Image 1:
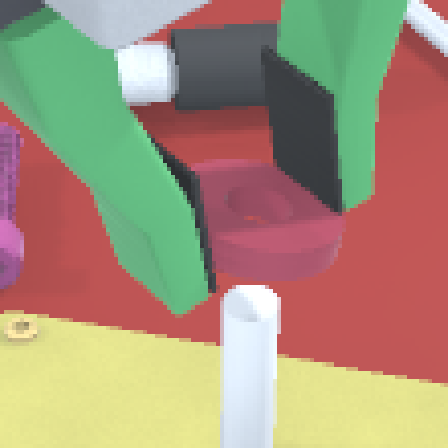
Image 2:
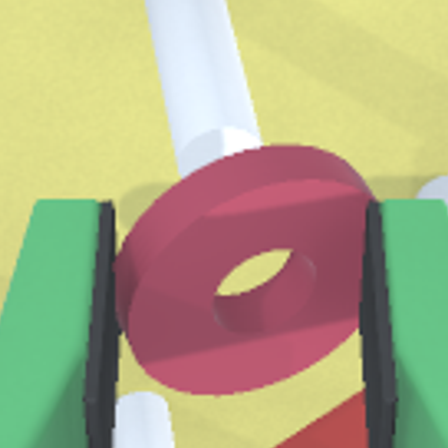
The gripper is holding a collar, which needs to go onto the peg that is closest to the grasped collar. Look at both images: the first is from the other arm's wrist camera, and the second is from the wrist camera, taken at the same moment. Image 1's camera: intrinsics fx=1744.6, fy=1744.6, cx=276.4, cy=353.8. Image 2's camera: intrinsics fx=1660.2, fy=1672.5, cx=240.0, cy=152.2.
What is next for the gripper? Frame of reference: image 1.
Tilt the collar's tail end 9.6 degrees to the left and 7.8 degrees toward the viewer, pivoting on its leading end. Then guide it straight on.
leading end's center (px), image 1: (251, 234)
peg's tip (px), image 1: (250, 302)
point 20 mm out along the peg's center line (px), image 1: (254, 192)
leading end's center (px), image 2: (243, 254)
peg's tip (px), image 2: (221, 161)
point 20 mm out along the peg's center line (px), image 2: (257, 320)
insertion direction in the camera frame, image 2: [-0.16, -0.66, 0.74]
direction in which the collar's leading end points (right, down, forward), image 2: [-0.37, -0.62, 0.69]
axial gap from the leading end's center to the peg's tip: 12 mm
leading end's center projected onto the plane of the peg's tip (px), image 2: (221, 159)
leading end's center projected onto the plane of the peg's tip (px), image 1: (249, 301)
